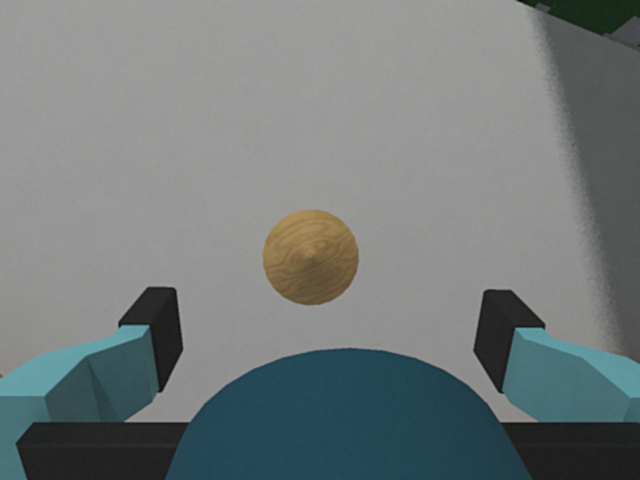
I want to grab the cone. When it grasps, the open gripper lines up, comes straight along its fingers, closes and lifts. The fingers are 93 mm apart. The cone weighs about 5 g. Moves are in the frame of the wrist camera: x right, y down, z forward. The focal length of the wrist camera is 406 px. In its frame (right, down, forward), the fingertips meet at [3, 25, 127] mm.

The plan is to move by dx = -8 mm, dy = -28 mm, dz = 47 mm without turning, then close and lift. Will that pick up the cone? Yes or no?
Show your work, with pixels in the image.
Open fingertips: [200, 232] and [417, 234]
Their height above the table: 12 mm
Way in: clear.
The fingers overlap it by 9 mm from their tips.
They meet a corner or a slope.
That's too steep for friction to hold.
Answer: No

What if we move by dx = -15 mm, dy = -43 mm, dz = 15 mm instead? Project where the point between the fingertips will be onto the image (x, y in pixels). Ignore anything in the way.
[285, 188]

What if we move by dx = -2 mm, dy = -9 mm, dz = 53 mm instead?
[322, 277]
